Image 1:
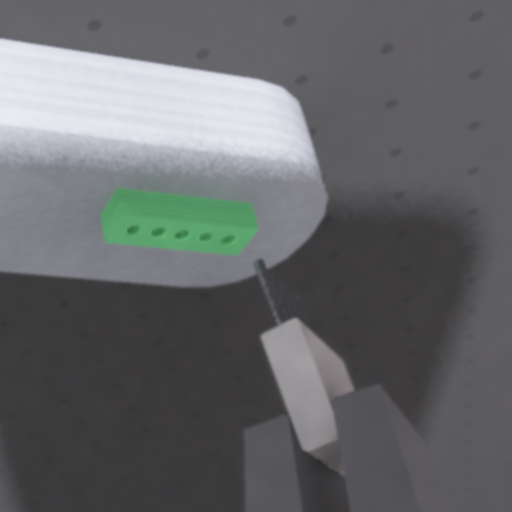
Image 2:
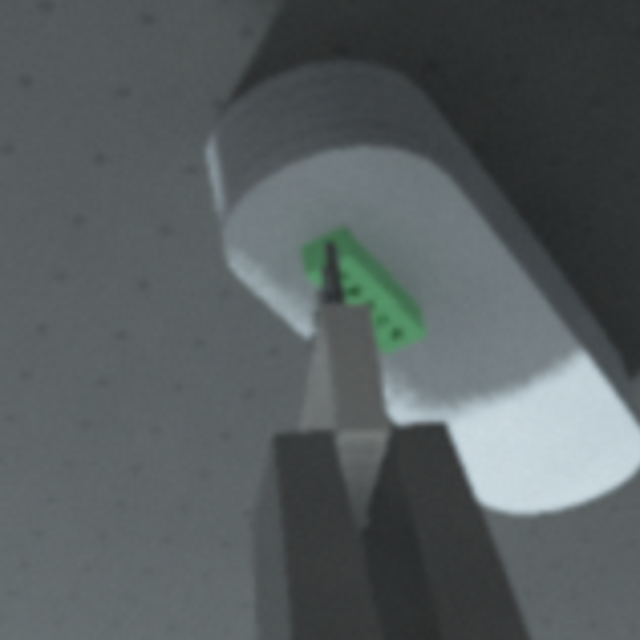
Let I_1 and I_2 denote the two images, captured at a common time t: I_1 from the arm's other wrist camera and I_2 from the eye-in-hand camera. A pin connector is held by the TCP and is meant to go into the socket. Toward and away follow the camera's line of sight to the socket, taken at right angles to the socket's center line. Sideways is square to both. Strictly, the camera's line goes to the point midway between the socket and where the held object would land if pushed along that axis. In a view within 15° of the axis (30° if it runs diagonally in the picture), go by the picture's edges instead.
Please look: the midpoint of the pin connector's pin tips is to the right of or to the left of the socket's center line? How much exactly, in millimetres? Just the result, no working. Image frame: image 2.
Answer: 3.4 mm left
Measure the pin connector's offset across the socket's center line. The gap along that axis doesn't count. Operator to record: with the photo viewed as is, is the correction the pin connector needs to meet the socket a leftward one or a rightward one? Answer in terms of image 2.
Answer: Rightward
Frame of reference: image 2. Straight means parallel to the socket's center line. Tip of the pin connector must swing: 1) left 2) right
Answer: 1
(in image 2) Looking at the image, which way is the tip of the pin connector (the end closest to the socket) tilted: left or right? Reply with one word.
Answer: right
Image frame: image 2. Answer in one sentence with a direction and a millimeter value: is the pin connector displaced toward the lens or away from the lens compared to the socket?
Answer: It is displaced 8.8 mm toward the lens.
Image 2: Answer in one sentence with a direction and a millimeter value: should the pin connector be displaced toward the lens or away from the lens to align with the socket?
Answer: It should be displaced 8.8 mm away from the lens.
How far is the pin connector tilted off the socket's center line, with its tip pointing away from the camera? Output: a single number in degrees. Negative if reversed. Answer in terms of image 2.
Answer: 6
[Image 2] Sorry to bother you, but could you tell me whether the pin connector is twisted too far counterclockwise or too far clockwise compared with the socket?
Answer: Clockwise
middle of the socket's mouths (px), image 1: (182,235)
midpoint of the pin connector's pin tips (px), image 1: (277,280)
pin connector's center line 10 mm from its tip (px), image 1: (311,370)
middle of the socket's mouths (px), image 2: (369,306)
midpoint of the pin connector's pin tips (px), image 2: (322,292)
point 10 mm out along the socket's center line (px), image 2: (390,406)
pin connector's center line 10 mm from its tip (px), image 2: (336,391)
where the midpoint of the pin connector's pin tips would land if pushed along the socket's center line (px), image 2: (314,251)
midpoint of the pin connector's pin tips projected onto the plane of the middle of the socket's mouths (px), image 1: (267,244)
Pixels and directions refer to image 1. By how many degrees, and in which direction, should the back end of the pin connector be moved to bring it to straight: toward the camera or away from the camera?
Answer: 4°, toward the camera
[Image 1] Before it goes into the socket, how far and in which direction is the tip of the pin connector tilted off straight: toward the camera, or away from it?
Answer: 4° toward the camera
